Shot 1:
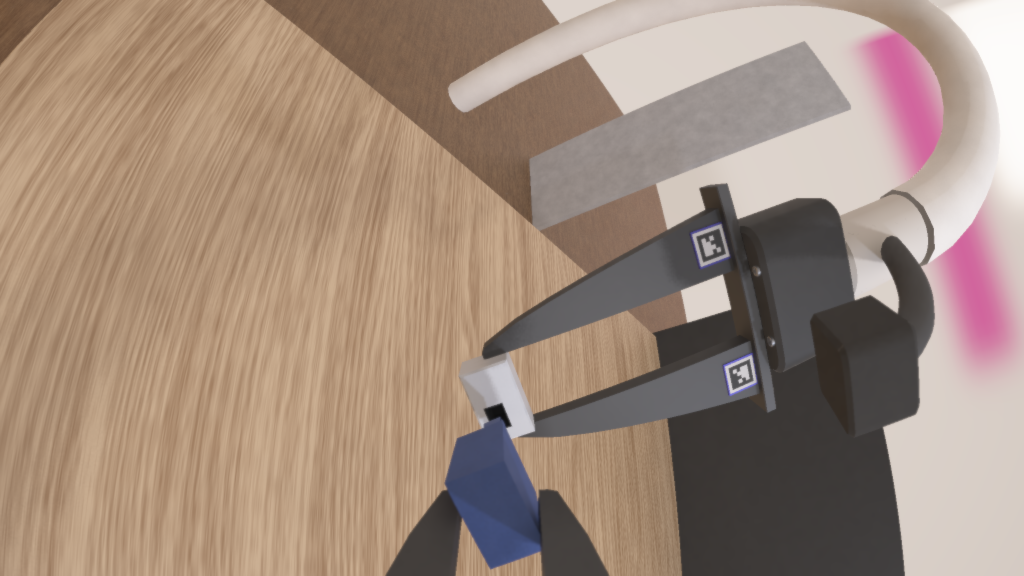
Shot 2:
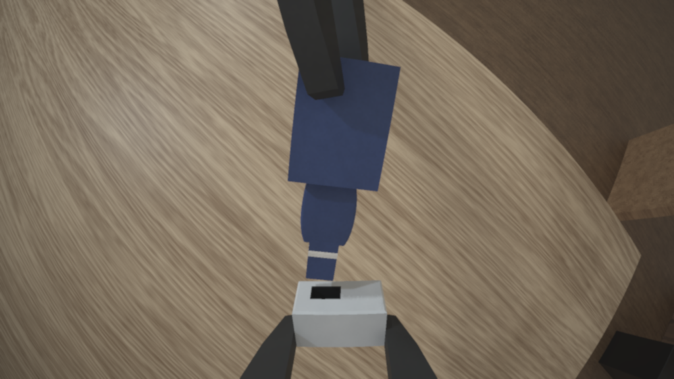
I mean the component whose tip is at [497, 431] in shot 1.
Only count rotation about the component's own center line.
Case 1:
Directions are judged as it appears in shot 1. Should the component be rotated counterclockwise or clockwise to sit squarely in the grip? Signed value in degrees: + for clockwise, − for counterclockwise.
23
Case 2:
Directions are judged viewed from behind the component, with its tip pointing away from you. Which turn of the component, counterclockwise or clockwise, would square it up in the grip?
clockwise
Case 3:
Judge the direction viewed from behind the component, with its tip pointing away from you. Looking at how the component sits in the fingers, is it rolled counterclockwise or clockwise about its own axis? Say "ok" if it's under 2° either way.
counterclockwise
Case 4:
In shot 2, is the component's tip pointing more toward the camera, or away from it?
away
